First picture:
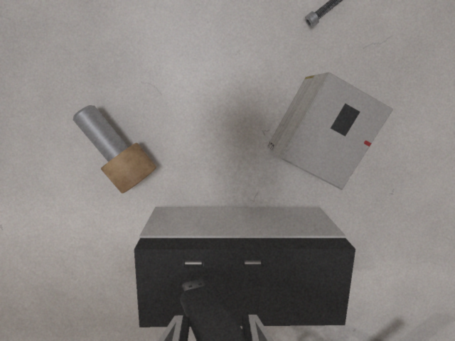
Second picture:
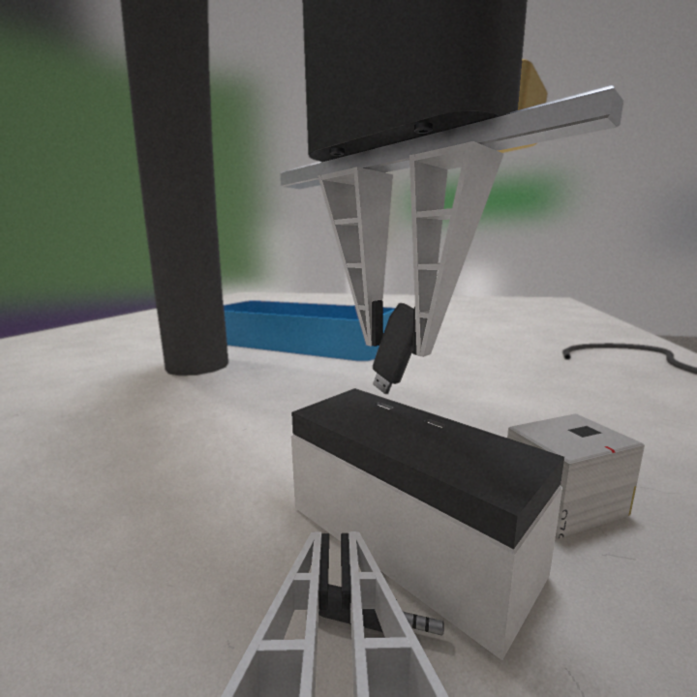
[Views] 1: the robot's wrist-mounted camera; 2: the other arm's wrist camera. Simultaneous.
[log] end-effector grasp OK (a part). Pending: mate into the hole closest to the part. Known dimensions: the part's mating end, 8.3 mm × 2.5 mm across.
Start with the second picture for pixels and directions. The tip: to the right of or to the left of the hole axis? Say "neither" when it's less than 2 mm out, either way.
neither
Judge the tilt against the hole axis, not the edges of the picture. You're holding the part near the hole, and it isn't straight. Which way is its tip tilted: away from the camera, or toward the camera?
away
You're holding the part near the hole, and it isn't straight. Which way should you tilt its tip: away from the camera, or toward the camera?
toward
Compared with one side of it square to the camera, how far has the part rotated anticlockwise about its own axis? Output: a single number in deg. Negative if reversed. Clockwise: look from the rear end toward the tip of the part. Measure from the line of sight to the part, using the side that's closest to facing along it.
-31
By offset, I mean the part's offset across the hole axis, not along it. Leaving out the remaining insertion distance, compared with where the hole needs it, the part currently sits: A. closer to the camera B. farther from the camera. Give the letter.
A
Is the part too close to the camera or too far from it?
Too close
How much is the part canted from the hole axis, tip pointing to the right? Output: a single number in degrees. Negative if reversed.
-17
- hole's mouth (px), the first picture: (193, 264)
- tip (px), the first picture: (192, 283)
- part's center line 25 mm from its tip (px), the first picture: (216, 328)
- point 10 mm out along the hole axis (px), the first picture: (191, 279)
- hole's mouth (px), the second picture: (384, 405)
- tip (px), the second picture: (380, 389)
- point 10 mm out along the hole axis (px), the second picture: (384, 382)
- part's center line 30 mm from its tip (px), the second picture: (404, 323)
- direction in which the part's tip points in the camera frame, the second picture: [-0.26, 0.85, 0.46]
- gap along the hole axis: 8.2 mm
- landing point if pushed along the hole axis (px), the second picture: (380, 407)
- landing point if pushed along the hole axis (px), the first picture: (194, 270)
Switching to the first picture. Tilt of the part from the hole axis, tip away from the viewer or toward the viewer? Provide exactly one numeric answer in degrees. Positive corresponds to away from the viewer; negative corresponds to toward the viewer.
4
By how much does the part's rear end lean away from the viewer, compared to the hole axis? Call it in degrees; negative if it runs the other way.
-4
